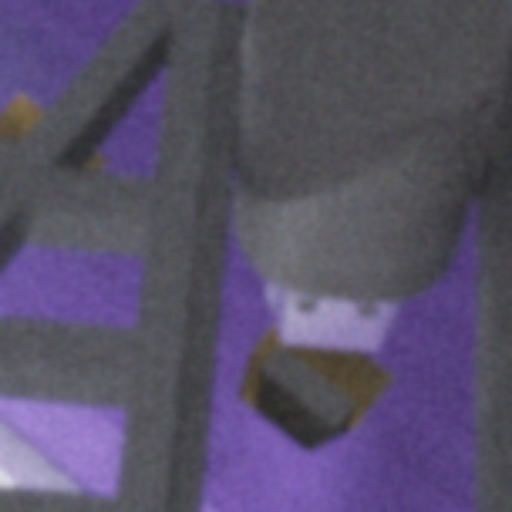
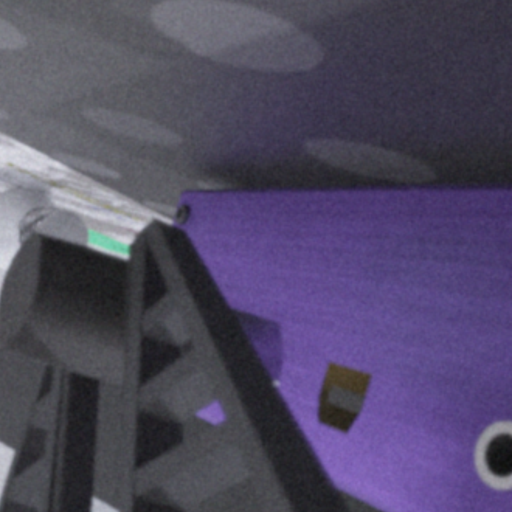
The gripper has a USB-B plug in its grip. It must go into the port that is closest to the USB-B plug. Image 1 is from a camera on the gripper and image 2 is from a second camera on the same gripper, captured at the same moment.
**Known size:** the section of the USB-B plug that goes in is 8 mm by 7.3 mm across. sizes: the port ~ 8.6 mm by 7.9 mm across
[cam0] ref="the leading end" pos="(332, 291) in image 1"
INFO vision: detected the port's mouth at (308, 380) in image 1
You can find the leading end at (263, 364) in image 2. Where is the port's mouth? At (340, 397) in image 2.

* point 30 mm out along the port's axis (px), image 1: (350, 157)
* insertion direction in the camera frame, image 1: [-0.04, 0.58, 0.82]
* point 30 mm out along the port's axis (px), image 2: (128, 330)
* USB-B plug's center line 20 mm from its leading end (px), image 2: (115, 319)
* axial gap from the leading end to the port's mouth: 12 mm
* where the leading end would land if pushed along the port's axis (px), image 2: (342, 389)
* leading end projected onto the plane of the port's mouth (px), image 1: (317, 368)
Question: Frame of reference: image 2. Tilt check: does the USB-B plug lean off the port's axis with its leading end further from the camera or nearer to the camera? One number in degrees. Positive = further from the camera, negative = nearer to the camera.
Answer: -0.1
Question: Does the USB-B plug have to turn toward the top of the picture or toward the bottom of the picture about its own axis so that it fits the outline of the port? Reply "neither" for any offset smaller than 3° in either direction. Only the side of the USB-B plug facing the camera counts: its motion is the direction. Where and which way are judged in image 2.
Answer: down
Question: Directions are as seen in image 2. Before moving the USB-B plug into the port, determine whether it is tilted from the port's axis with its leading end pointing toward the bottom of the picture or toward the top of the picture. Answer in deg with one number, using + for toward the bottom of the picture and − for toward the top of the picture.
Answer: -0.9
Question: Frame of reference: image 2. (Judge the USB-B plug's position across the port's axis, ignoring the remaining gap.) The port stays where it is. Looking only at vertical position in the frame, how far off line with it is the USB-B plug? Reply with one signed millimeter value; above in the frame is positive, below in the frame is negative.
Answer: +1 mm
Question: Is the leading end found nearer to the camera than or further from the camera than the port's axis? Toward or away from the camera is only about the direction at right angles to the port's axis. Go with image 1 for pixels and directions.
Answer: further
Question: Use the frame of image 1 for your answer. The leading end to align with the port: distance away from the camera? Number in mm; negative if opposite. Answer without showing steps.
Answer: -1
